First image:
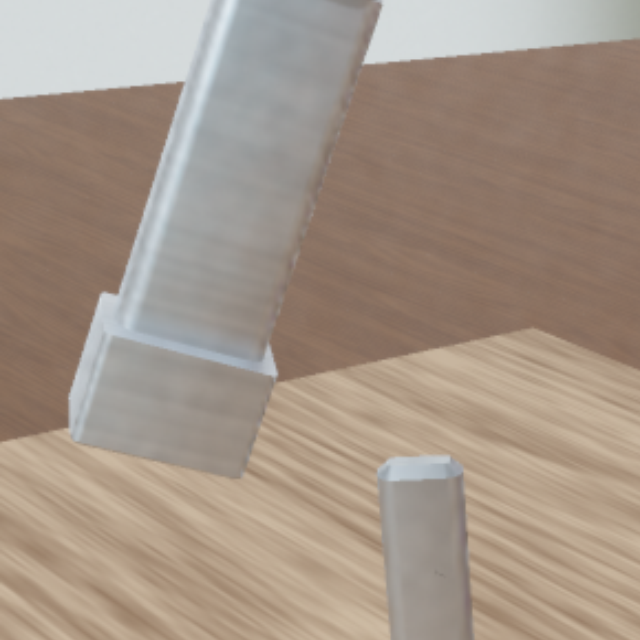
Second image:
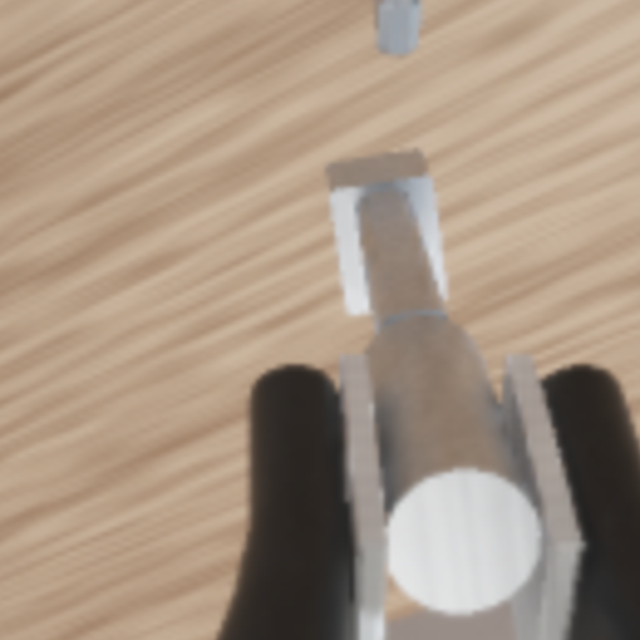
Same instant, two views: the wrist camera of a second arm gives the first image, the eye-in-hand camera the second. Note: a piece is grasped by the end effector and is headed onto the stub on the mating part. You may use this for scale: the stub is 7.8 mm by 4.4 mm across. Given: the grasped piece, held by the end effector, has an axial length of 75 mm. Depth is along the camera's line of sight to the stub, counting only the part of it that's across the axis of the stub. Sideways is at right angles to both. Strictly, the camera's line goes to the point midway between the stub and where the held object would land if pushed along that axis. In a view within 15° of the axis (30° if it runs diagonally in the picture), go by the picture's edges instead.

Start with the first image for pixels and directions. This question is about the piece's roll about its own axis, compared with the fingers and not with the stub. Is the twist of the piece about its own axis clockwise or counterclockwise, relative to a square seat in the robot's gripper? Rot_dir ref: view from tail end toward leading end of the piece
Counterclockwise
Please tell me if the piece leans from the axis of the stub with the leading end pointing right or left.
Left
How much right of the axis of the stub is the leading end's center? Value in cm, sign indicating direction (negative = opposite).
-2.27
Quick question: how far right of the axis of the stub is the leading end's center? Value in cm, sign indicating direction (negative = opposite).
-2.27
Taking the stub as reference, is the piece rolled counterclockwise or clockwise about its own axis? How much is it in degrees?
9 degrees counterclockwise
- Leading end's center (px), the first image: (155, 439)
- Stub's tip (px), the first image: (419, 460)
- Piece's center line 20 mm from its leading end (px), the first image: (220, 239)
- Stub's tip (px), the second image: (399, 31)
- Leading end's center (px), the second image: (381, 215)
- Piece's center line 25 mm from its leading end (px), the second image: (401, 294)
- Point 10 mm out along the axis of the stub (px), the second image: (407, 87)
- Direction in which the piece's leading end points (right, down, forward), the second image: [0.00, -0.42, 0.91]
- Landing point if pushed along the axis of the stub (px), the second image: (379, 198)
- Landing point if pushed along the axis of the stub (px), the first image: (159, 469)
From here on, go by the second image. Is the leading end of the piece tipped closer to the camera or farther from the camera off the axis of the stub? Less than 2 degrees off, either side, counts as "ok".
Farther
